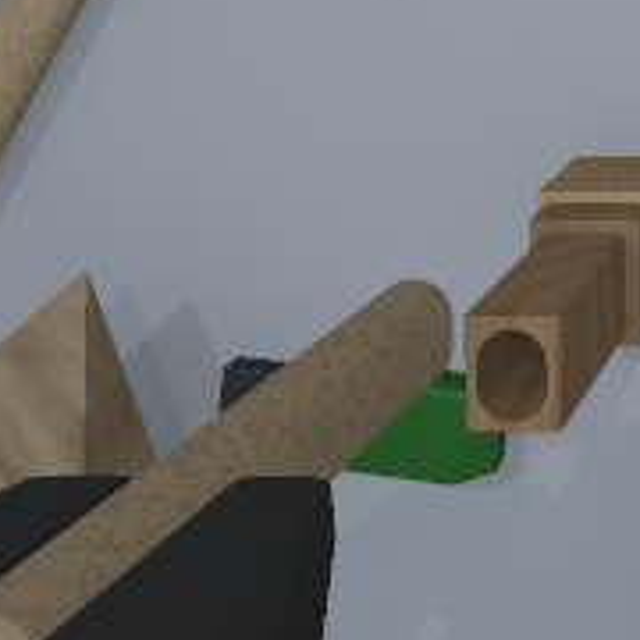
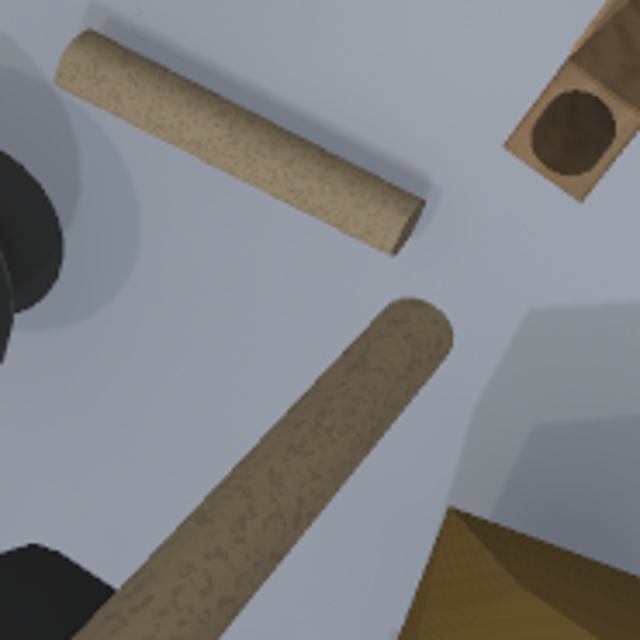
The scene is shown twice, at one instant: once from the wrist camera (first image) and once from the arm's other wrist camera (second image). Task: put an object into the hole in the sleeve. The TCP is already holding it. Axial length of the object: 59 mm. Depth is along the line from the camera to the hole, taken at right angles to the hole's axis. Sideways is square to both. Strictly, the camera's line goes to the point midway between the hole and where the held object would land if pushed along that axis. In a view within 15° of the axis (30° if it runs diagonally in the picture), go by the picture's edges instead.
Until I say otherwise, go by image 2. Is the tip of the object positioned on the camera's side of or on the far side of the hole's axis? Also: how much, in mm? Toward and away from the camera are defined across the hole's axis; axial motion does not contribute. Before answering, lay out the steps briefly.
Image 2: tip at [409, 340], hole at [573, 133]
Image 1: tip at [414, 331], hole at [511, 375]
Let g be the gap along the axis, d the offset away from image 2's camera, and s the offset to the right in image 2
s ≈ 1.8 mm
In image 2 it looks 26.0 mm out along the axis: 0.49 g + 0.87 d - 0.01 s = 26.0
In image 1 it looks 2.2 mm out along the axis: 0.5 g - 0.71 d + 0.49 s = 2.2
Solving: g = 25.1 mm, d = 15.8 mm
Final answer: Far side, 15.8 mm
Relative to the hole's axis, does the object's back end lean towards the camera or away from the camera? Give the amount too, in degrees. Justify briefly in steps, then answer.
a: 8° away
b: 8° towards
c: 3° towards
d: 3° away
If it were straight, the object would be seen about 39° from end-on
It's seen about 42° from end-on
Its back end leans 42 - 39 = 3° away from the camera, so its tip points towards the camera
Final answer: d
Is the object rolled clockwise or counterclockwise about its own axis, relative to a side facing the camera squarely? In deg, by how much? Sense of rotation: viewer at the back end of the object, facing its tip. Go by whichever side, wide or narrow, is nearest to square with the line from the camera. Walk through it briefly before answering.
Across its tip, its midline runs from [377, 318] to [441, 363]
Square to the camera, that would run from [378, 316] to [440, 364]
So it's rolled about 3° counterclockwise
Final answer: Counterclockwise, 3°
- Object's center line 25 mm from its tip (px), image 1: [286, 441]
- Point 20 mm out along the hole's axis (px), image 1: [444, 459]
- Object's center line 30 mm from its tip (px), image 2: [230, 545]
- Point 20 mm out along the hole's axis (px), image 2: [506, 206]
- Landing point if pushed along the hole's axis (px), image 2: [505, 231]
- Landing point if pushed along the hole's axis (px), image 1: [503, 245]
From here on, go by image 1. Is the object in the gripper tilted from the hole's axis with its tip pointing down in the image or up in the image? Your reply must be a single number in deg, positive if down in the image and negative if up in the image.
3
